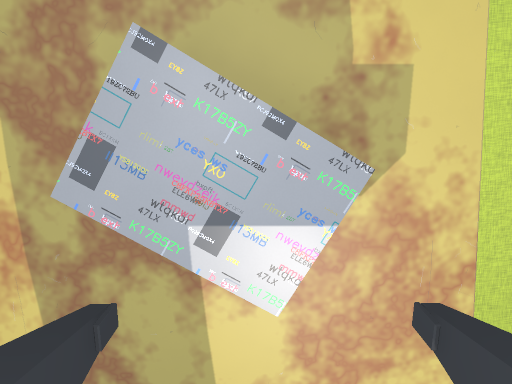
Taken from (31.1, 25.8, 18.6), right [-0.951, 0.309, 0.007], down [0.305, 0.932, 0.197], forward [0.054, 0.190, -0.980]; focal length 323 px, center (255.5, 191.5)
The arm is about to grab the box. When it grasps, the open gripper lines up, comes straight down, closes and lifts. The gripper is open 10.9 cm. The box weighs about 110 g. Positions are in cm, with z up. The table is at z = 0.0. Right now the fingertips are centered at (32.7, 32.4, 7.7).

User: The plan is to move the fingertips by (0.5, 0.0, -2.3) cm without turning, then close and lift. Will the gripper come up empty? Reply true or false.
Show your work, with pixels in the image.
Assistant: Open fingertips: (128, 287) and (375, 287)
Their height above the table: 5.4 cm
Way in: clear.
Between the pads: nothing. They close 0.2 cm short of it.
Answer: true

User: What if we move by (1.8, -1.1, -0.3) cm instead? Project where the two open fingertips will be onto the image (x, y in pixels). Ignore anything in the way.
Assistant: (66, 299) and (357, 298)

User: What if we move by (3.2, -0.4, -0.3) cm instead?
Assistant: (39, 325) and (325, 324)

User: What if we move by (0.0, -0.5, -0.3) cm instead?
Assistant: (116, 298) and (405, 298)

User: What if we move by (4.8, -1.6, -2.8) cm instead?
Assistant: (31, 278) and (271, 277)

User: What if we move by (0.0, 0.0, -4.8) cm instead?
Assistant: (156, 261) and (368, 261)
